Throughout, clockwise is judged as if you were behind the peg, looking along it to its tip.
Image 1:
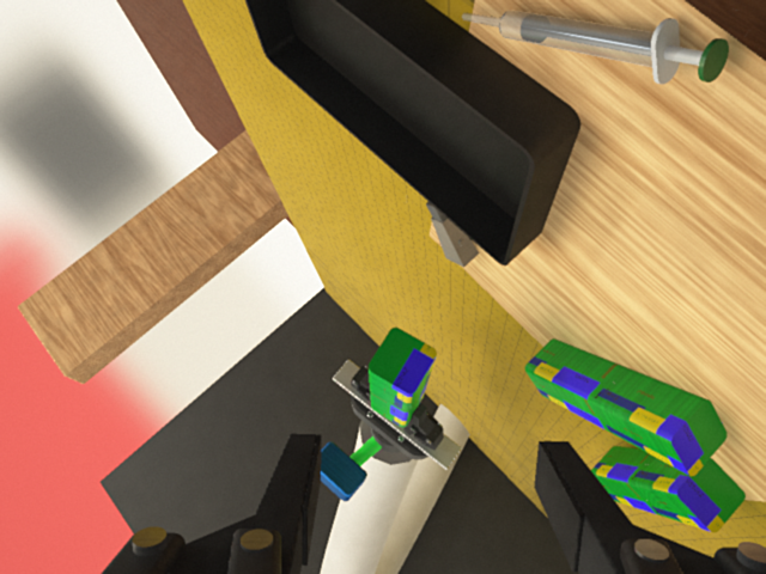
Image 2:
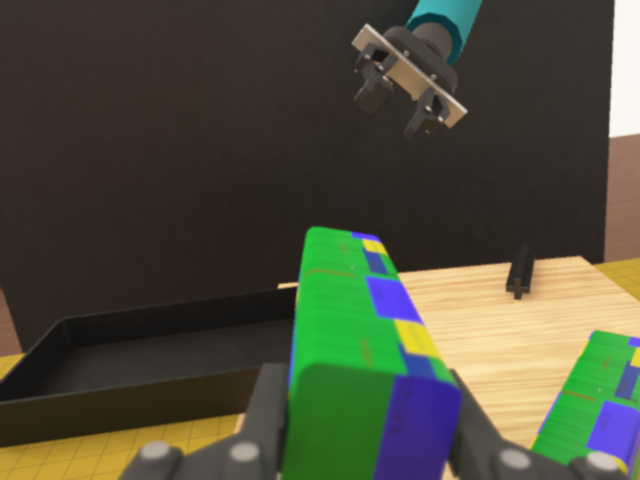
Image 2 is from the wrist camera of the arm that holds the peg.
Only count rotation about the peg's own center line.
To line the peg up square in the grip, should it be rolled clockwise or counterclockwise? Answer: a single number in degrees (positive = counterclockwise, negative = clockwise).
7
